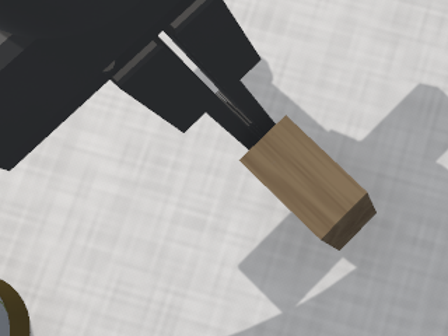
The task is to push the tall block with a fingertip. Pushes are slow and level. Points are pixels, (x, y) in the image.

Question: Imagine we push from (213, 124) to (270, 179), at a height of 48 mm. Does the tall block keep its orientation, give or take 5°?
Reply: No
